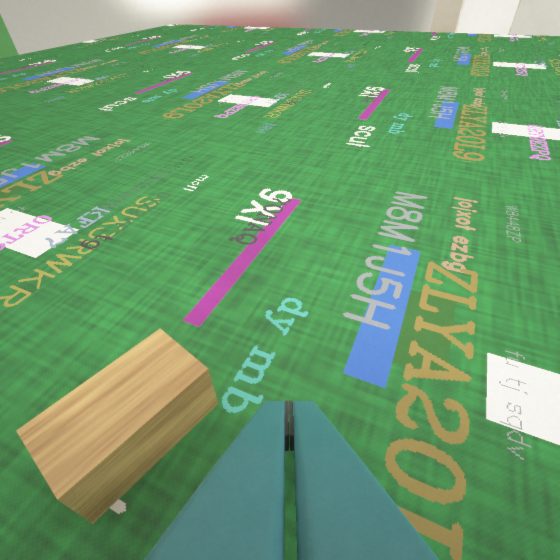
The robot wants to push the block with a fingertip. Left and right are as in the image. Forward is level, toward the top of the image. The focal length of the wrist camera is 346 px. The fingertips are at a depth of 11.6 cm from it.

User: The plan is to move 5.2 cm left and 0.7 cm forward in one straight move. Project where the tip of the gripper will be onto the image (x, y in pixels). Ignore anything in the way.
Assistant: (142, 389)

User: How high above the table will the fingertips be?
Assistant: 0.6 cm

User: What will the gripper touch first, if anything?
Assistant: The block

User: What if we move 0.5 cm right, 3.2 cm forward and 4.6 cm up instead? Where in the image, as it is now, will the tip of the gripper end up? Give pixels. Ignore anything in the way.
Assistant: (302, 239)

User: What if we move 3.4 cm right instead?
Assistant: (390, 405)

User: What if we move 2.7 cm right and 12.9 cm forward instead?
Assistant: (328, 206)
